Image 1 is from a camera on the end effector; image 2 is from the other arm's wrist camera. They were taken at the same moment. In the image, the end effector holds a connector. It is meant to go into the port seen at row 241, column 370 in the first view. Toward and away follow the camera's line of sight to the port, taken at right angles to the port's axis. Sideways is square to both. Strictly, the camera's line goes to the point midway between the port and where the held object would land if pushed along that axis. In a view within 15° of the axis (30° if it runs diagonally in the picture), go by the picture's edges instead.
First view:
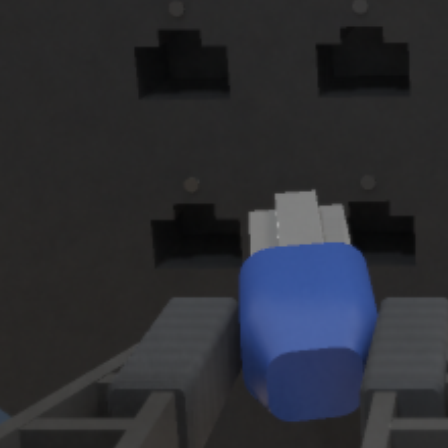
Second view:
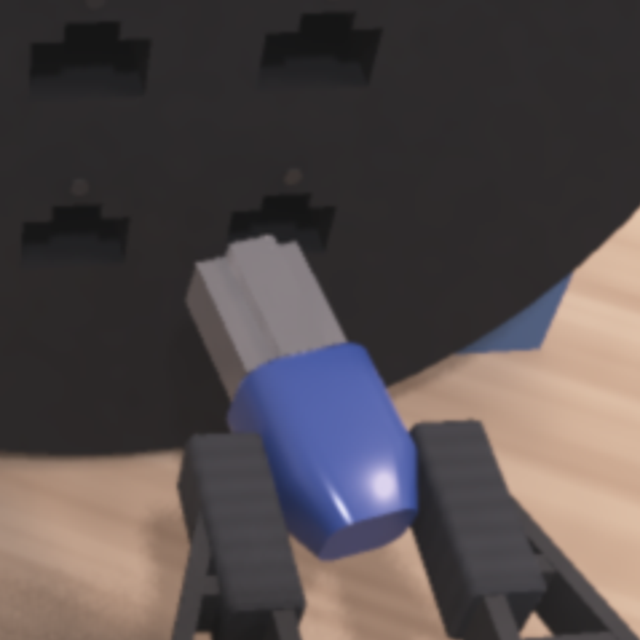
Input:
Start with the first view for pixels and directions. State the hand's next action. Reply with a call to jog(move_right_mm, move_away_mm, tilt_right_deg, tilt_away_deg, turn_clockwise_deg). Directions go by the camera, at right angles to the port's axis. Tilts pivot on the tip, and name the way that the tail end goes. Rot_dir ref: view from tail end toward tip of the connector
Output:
jog(9.5, 2.1, -15, -4, -1)
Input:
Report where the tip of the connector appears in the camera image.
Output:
(297, 230)
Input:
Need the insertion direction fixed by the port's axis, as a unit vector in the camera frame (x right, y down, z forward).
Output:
[0.00, -0.25, 0.97]
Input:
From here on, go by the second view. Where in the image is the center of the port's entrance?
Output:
(279, 232)
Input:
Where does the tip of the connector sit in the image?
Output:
(239, 270)
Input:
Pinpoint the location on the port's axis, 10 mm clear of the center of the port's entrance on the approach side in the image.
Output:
(298, 293)
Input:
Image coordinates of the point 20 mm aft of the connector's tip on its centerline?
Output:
(312, 422)
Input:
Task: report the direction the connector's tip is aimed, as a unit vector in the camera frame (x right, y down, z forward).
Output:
[-0.30, -0.84, 0.45]
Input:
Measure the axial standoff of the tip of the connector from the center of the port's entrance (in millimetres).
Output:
11.5
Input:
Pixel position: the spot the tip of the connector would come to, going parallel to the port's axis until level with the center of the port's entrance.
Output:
(219, 198)
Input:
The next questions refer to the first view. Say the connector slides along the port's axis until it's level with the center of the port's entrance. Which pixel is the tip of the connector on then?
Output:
(311, 203)
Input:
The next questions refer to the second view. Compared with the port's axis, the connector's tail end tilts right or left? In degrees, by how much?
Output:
8° right
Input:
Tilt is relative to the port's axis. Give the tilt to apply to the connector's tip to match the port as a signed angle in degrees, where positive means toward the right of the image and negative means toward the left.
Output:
+8°
